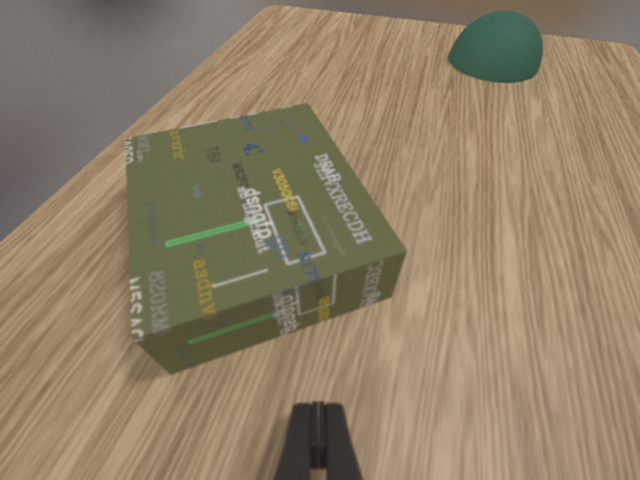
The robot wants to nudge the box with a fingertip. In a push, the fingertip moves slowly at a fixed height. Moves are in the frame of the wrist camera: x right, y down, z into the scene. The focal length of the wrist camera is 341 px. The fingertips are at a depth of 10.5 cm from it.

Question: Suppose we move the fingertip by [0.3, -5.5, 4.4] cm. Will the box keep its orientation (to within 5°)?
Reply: No.
